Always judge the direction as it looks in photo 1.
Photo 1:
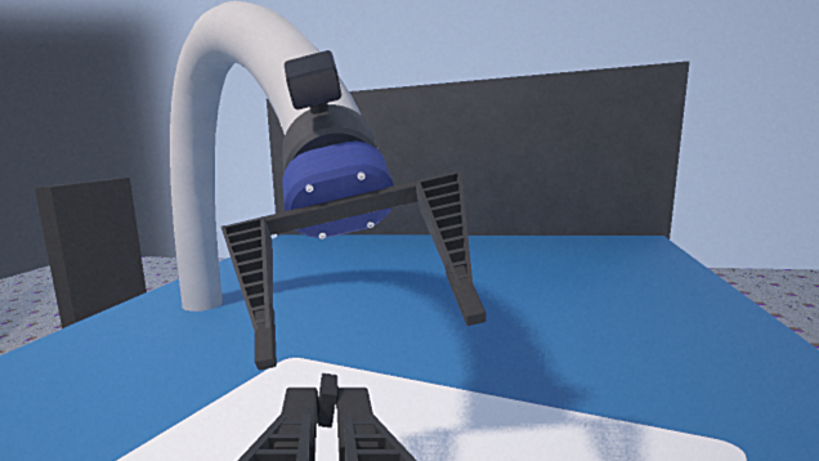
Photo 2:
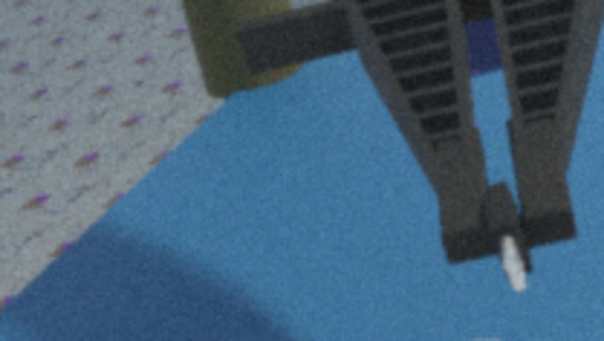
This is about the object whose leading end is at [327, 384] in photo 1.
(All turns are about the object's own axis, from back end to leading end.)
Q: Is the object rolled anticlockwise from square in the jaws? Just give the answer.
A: No

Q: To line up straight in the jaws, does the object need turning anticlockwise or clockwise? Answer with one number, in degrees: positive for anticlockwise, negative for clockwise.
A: 8
